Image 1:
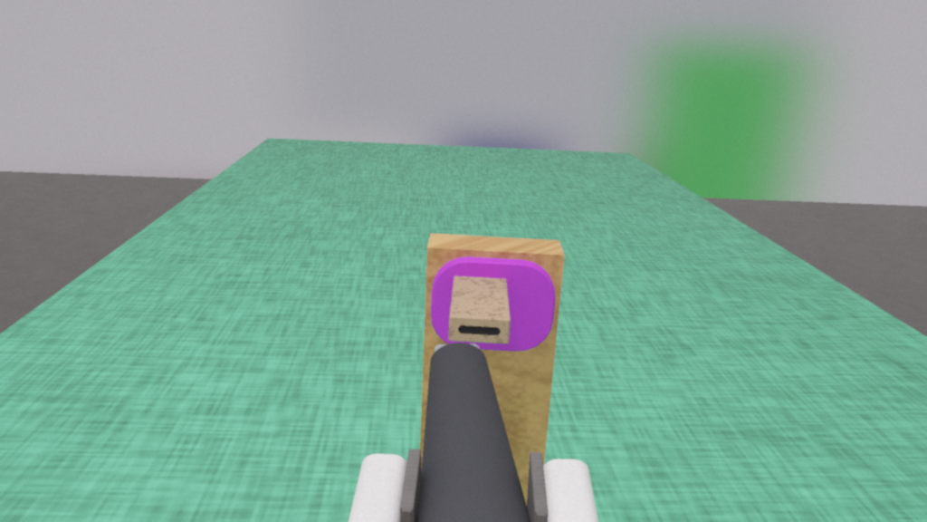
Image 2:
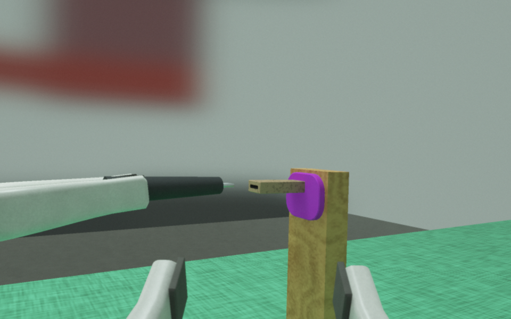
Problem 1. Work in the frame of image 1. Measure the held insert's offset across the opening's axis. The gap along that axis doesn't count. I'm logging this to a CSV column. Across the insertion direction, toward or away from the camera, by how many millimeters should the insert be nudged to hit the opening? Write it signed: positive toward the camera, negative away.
-1
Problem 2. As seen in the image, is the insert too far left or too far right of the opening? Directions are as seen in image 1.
Too far left
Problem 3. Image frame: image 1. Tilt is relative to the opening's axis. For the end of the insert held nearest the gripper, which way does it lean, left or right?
right
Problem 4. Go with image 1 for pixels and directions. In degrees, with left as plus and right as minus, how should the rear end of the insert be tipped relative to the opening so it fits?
+4°
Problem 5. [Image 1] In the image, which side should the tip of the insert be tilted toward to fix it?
Right
